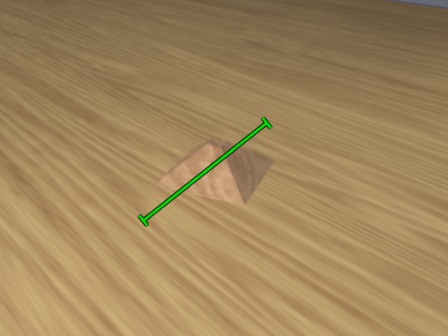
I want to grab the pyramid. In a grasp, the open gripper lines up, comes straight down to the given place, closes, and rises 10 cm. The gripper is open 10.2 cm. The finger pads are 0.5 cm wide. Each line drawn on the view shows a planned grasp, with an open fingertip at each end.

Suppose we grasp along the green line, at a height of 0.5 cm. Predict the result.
It slips out of the fingers as they lift.
